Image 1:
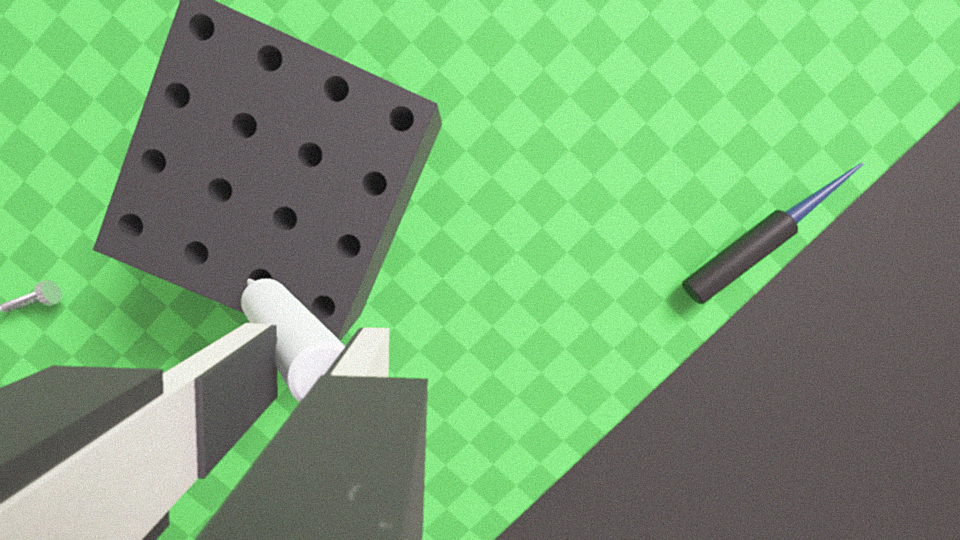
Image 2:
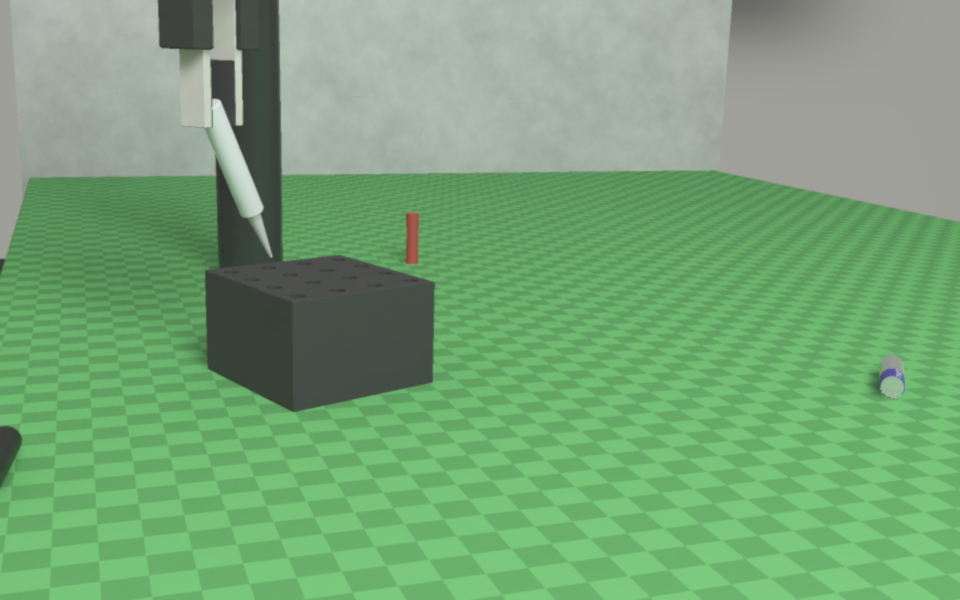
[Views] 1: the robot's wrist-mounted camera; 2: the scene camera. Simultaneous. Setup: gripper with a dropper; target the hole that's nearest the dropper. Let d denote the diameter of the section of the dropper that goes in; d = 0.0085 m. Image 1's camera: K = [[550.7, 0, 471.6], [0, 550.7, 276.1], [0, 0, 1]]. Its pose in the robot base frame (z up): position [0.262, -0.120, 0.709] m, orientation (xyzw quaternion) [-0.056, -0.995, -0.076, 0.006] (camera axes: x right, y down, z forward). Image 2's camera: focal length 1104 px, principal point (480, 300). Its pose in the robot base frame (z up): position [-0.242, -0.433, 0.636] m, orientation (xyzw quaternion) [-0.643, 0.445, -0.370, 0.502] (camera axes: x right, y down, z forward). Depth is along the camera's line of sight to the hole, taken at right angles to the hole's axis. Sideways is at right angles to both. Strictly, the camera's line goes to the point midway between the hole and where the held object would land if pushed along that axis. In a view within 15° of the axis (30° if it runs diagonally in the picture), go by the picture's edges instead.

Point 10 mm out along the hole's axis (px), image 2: (268, 251)
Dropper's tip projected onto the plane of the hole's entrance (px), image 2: (271, 267)
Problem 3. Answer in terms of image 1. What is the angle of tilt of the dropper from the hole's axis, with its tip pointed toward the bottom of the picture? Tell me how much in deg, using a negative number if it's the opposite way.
-13
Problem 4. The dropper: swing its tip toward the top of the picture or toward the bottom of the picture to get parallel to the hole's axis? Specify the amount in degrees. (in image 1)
Down, 13°
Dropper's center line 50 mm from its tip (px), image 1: (274, 312)
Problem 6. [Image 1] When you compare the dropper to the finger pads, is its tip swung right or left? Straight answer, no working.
Left
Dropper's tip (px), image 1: (249, 281)
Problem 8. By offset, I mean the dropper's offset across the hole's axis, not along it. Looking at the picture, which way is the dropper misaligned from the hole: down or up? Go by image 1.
Up
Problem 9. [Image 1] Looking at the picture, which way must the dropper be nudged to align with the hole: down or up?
Down
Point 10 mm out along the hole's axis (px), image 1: (250, 284)
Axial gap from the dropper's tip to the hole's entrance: 6.7 mm
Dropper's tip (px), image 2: (270, 256)
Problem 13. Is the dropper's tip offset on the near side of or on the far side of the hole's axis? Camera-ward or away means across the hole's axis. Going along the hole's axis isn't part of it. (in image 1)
Far side
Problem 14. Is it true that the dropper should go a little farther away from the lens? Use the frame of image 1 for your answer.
No
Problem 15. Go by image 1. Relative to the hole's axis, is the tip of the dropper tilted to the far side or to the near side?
Far side
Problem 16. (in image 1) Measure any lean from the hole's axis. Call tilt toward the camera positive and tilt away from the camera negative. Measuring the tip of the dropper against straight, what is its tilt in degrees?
-25°
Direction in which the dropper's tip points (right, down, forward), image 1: [-0.49, -0.17, 0.85]
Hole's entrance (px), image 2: (268, 267)
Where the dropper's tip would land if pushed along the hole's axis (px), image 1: (256, 278)
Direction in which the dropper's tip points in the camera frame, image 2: [0.22, 0.78, 0.59]
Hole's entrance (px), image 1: (260, 280)
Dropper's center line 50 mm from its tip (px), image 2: (242, 188)
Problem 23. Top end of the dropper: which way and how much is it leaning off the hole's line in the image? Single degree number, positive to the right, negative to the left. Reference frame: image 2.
-18°
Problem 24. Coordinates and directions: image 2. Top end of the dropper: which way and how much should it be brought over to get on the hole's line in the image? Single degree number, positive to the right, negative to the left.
18°
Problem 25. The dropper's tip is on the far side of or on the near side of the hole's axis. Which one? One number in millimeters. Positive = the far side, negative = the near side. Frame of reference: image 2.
0.8
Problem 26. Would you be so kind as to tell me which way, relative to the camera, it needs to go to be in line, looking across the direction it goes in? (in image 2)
Toward the camera
